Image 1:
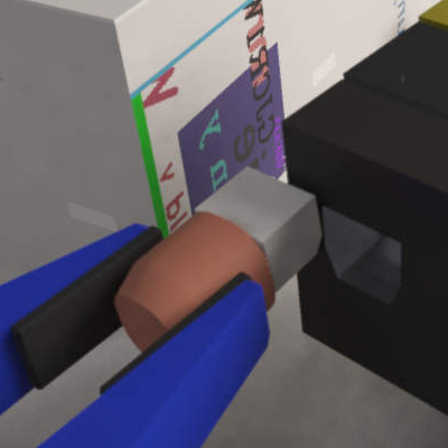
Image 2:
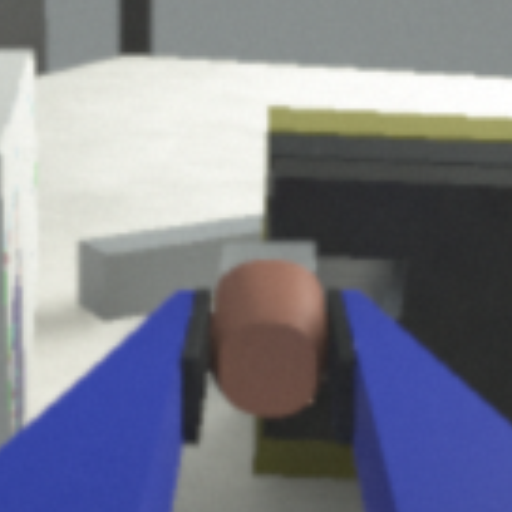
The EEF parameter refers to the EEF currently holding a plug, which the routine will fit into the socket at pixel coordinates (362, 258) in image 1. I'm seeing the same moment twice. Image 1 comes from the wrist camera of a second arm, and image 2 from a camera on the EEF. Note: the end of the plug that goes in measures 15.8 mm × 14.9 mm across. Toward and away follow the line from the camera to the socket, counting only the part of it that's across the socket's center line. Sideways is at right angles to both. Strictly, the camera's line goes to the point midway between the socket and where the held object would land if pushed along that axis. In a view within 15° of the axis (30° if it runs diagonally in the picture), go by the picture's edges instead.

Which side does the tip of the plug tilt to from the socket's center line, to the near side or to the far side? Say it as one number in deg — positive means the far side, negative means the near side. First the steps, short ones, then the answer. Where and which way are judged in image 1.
If it were straight, the plug would be seen about 57° from end-on
It's seen about 60° from end-on
Its back end leans 60 - 57 = 3° to the far side, so its tip points to the near side
=> -3

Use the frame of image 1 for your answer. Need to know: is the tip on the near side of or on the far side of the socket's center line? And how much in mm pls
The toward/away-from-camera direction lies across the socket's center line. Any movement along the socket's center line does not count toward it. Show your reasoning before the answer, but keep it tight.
Image 1: tip at (287, 211), socket at (362, 258)
Image 2: tip at (268, 281), socket at (356, 300)
Let g be the gap along the axis, d the offset away from image 1's camera, and s the offset downward in image 1
s ≈ -14.6 mm
In image 1 it looks 4.2 mm out along the axis: 0.82 g + 0.57 d + 0.03 s = 4.2
In image 2 it looks -14.3 mm across the axis (right is positive): -0.82 d + 0.57 s = -14.3
Solving: g = 0.6 mm, d = 7.3 mm
=> Far side, 7.3 mm

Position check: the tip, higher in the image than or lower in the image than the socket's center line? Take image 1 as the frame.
Higher
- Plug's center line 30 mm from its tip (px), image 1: (163, 322)
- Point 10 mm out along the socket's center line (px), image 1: (324, 292)
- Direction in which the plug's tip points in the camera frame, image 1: [0.59, -0.52, 0.61]
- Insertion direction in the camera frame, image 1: [0.60, -0.47, 0.65]
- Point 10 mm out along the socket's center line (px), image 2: (361, 320)
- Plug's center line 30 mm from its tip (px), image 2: (268, 360)
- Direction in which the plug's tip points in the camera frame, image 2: [0.00, -0.34, 0.94]
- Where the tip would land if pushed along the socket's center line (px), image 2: (268, 280)
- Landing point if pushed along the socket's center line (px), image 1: (290, 209)

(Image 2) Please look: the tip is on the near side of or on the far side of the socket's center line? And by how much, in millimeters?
Near side, 5.9 mm

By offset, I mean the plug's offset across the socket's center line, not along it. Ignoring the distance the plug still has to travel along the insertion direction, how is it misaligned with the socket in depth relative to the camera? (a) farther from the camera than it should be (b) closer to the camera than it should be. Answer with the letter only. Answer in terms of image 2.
b

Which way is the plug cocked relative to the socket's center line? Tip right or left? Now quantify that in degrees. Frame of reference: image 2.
Right, 1 degree

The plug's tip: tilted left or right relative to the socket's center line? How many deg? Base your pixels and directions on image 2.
Right, 1 degree

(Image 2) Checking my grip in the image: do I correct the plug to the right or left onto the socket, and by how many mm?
Right, 15.1 mm

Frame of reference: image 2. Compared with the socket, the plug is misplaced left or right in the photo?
Left
